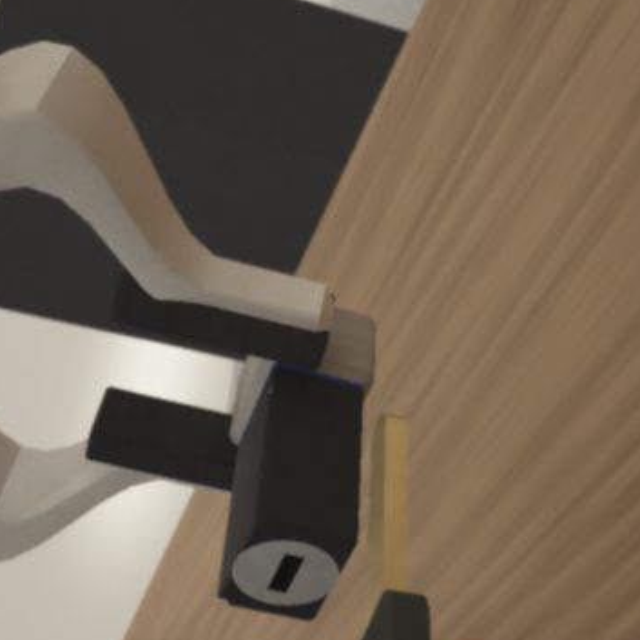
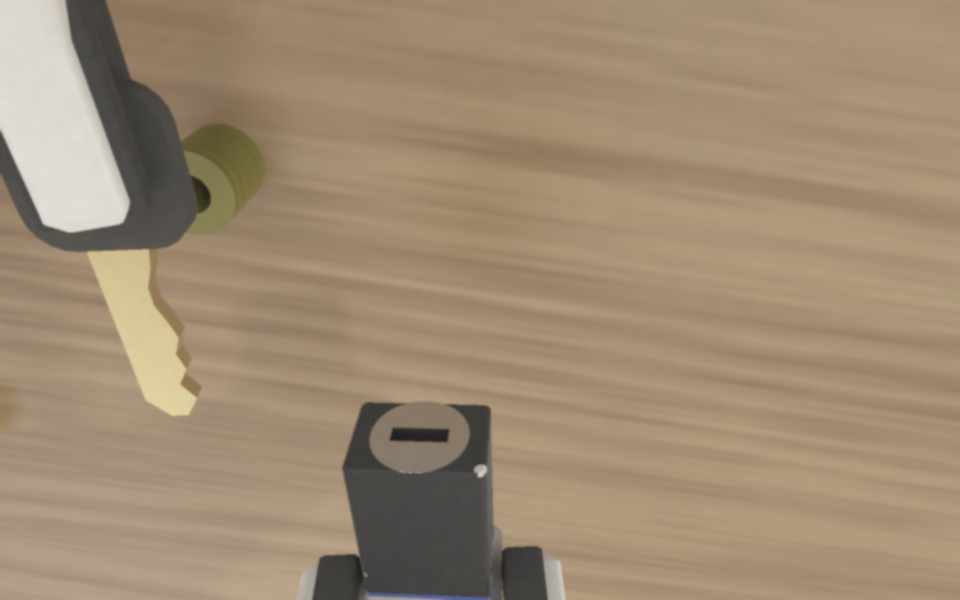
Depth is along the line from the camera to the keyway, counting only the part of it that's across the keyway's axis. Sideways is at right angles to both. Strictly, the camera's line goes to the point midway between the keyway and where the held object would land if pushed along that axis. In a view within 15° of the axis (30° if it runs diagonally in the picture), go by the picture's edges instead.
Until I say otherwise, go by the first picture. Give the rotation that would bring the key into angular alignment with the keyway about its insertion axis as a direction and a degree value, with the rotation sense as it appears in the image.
clockwise 5 deg
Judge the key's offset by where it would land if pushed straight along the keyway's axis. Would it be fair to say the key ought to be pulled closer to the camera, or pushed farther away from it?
pushed
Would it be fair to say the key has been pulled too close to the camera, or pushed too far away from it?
pulled
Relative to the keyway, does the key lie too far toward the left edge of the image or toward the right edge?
It lies too far toward the right edge.
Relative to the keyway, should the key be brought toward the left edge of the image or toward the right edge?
It should be brought toward the left edge.
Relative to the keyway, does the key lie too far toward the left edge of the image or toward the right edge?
It lies too far toward the right edge.
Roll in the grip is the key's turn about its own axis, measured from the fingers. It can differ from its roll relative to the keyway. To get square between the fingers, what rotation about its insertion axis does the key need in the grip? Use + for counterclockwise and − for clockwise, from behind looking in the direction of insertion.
19°
